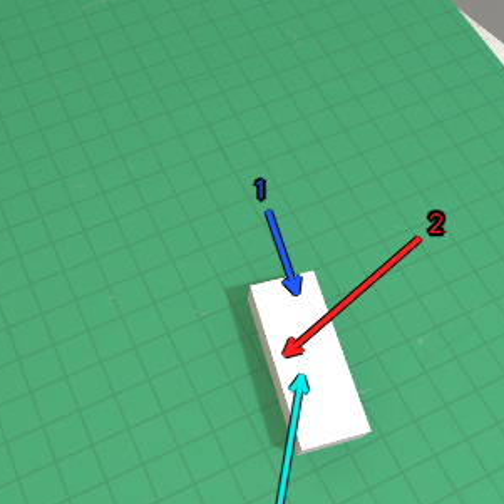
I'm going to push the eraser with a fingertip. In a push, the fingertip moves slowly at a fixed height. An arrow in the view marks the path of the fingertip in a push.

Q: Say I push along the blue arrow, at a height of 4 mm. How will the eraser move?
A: It slides along with almost no turn.
